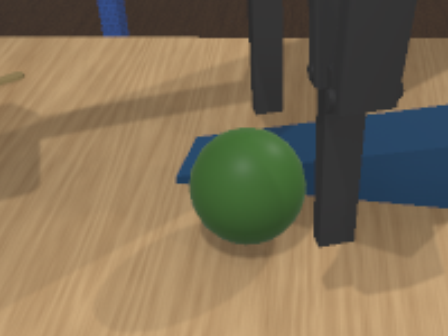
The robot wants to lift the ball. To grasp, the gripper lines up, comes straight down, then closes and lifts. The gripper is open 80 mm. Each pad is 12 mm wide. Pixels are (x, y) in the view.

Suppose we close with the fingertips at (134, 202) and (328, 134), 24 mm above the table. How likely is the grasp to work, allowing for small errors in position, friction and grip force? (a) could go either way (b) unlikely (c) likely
c
